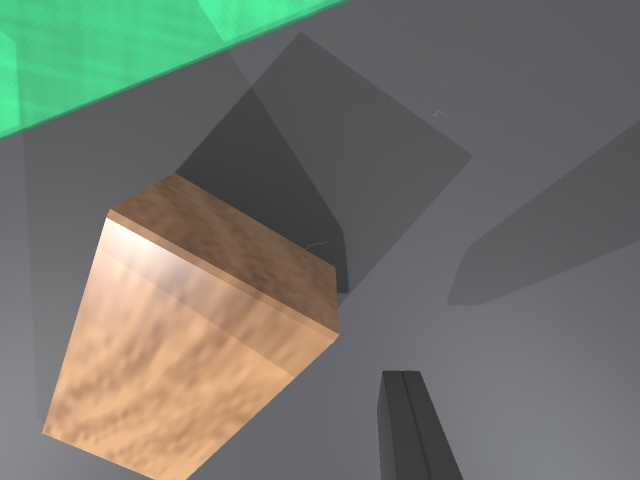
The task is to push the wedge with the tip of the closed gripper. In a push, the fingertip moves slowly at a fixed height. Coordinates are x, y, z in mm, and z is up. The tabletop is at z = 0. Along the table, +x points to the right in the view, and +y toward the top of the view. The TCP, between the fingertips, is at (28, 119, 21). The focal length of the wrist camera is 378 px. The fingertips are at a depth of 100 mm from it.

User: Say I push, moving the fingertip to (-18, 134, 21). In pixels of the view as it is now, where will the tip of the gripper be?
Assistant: (216, 338)

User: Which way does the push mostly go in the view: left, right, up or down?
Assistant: left

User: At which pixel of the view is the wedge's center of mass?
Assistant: (185, 344)

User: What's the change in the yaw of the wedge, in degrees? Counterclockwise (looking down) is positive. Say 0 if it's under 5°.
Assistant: 19

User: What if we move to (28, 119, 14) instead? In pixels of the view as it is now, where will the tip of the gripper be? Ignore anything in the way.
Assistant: (392, 367)

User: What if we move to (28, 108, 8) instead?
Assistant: (386, 381)

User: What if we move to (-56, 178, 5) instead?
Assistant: (62, 148)
